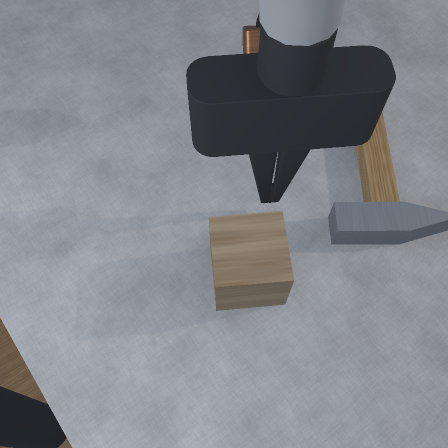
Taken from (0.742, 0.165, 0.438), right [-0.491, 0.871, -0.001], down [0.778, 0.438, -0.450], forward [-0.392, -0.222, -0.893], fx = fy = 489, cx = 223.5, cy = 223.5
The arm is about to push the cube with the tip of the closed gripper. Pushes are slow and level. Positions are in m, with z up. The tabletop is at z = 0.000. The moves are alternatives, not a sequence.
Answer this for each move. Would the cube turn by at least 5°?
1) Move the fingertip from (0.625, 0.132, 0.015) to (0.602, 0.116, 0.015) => No.
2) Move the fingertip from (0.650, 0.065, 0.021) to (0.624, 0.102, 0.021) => Yes.
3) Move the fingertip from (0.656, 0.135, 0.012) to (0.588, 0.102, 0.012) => No.
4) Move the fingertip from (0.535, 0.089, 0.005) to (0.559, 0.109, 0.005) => Yes.
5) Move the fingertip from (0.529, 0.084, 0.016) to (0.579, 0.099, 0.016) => No.
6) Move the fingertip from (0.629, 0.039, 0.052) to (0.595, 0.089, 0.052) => No.
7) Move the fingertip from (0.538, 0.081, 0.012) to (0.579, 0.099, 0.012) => No.
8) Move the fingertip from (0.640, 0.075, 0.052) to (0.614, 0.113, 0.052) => Yes.
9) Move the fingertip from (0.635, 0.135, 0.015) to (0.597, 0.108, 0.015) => No.
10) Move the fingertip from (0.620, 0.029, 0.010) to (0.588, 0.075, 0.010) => Yes.
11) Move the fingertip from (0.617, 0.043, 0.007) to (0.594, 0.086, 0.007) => No.
